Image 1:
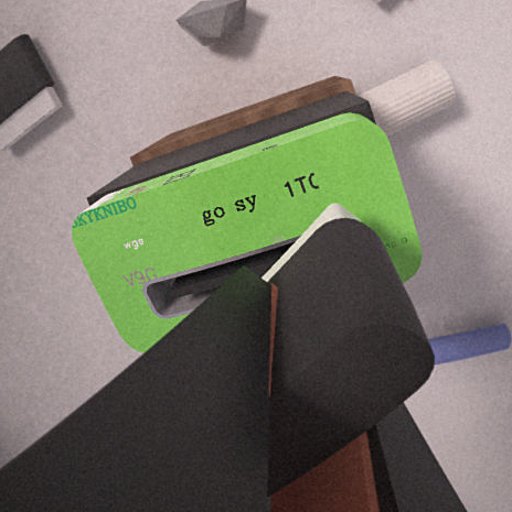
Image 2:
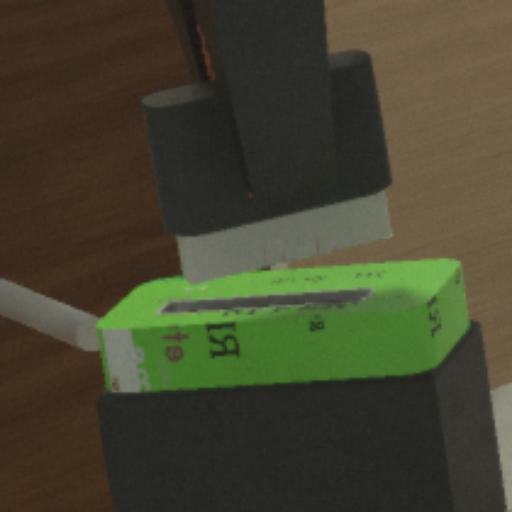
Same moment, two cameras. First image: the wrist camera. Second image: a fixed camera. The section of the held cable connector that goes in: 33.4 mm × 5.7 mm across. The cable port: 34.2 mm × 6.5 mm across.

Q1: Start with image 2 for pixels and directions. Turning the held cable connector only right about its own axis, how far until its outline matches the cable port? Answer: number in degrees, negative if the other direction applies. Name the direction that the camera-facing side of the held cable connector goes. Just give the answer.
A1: -31

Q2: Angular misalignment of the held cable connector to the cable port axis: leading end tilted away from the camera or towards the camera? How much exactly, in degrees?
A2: 4° away

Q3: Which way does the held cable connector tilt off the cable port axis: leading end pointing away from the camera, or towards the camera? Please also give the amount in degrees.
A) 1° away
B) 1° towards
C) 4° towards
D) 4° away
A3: D

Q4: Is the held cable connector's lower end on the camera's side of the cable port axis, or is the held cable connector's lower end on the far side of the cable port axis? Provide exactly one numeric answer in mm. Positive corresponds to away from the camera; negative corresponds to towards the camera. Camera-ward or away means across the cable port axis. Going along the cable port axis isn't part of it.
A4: -2.2

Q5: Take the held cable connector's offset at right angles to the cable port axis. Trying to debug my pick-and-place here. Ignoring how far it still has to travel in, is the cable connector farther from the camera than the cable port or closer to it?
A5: Closer
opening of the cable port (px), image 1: [243, 276]
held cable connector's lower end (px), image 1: [272, 292]
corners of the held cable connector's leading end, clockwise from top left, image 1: [333, 199], [364, 222], [221, 365], [192, 347]
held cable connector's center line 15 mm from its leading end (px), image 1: [271, 356]
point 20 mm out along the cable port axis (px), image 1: [228, 346]
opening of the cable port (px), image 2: [265, 301]
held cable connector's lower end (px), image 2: [288, 256]
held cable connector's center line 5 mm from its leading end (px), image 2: [283, 227]
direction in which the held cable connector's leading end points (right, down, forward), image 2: [0.11, 0.94, 0.31]
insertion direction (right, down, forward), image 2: [0.11, 0.96, 0.25]
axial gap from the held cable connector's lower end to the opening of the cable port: 7.3 mm
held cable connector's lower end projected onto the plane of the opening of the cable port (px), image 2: [295, 300]
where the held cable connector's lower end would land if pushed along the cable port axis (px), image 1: [274, 271]
